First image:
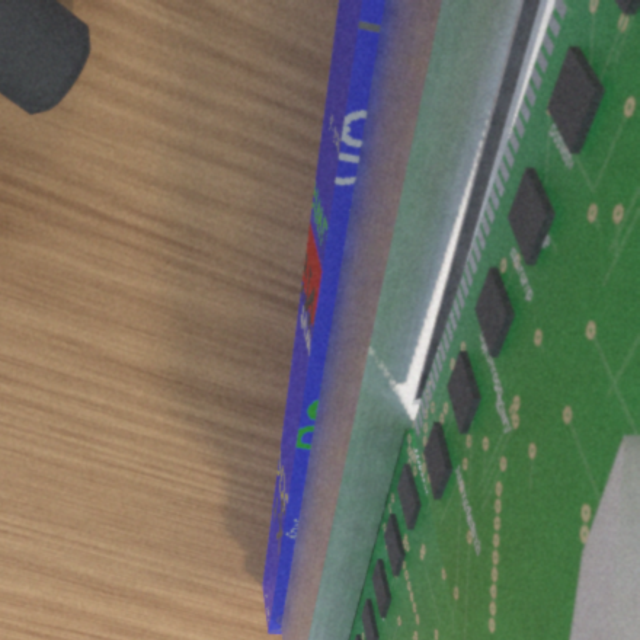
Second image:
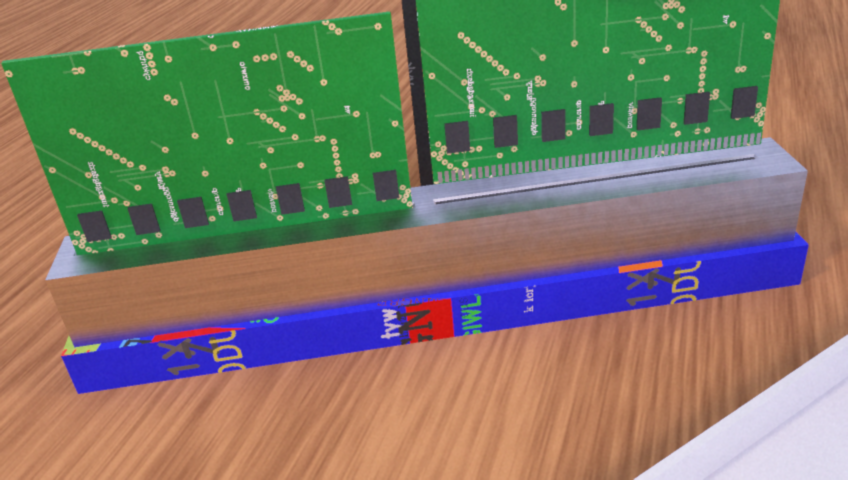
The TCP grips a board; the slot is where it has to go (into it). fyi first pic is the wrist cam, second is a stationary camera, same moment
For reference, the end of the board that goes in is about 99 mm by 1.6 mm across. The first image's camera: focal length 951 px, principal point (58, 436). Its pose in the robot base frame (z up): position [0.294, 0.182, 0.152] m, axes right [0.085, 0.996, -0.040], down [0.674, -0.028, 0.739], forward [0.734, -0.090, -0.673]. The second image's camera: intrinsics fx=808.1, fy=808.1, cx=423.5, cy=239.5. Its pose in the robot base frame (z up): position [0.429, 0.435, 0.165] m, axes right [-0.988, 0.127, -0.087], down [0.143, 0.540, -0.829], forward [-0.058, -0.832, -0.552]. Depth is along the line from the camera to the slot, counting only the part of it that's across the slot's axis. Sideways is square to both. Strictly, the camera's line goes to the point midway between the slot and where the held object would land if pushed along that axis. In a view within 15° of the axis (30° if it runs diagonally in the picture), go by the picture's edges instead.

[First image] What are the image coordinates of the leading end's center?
(510, 150)
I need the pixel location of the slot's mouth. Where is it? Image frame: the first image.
(499, 127)
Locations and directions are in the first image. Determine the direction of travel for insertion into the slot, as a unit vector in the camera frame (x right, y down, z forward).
[0.04, -0.74, 0.67]
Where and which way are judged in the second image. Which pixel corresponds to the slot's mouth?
(597, 178)
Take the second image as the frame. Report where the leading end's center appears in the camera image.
(597, 163)
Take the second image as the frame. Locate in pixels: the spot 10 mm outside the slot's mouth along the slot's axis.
(598, 149)
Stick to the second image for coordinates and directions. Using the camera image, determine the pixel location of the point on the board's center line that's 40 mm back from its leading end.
(600, 32)
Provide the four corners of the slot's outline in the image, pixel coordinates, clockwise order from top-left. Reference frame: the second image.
(442, 199), (746, 156), (749, 158), (443, 202)
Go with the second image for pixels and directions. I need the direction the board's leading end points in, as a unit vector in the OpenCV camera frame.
[0.09, 0.85, 0.51]
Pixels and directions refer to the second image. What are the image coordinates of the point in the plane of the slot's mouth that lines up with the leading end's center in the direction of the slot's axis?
(597, 178)
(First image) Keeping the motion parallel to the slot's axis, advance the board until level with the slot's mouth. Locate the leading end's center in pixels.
(498, 127)
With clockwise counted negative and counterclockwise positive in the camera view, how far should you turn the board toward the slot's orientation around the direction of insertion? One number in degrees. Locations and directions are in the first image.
+2.2°
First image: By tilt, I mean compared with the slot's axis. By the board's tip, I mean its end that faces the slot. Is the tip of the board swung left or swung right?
It's swung right.
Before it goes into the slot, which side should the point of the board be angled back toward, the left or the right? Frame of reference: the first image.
It should be angled back toward the left.
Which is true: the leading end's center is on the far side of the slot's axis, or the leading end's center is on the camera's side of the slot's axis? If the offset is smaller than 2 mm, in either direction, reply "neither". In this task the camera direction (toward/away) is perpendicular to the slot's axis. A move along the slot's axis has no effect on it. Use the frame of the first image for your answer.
neither
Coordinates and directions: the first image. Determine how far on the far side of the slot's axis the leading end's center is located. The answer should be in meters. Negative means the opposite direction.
0.0001
